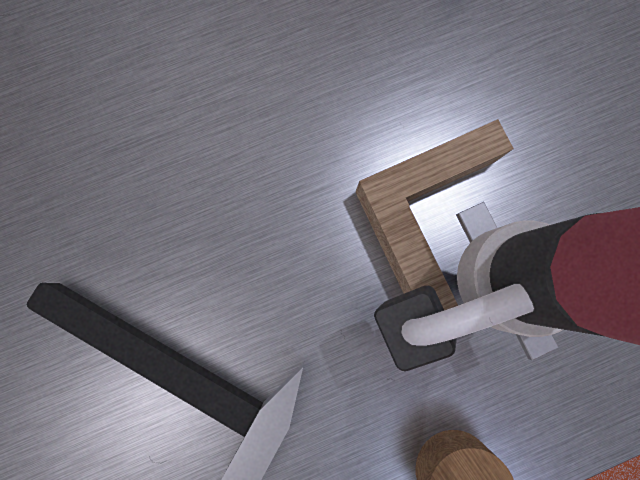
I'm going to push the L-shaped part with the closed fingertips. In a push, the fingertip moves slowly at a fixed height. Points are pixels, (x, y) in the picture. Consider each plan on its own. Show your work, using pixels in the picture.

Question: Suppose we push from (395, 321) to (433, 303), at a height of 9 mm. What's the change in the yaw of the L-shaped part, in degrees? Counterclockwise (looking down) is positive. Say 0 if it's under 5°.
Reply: Center of mass: (422, 210)
Looking along the push, its line passes 69 mm right of the center of mass.
Pushing on the right turns it counterclockwise.
Answer: 14

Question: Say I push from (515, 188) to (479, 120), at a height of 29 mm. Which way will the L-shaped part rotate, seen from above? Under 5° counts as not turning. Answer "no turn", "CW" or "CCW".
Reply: Center of mass: (422, 210)
Looking along the push, its line passes 67 mm right of the center of mass.
Pushing on the right turns it counterclockwise.
Answer: CCW

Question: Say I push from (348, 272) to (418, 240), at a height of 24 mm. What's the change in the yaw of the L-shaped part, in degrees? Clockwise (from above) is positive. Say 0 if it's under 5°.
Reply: Center of mass: (422, 210)
Looking along the push, its line passes 20 mm right of the center of mass.
Pushing on the right turns it counterclockwise.
Answer: -9

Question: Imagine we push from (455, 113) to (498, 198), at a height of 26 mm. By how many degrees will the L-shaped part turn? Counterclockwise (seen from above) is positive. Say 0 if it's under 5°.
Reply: Center of mass: (422, 210)
Looking along the push, its line passes 54 mm left of the center of mass.
Pushing on the left turns it clockwise.
Answer: -39

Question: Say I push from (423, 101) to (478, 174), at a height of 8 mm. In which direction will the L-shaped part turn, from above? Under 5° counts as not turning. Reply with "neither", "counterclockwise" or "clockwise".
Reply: Center of mass: (422, 210)
Looking along the push, its line passes 57 mm left of the center of mass.
Pushing on the left turns it clockwise.
Answer: clockwise
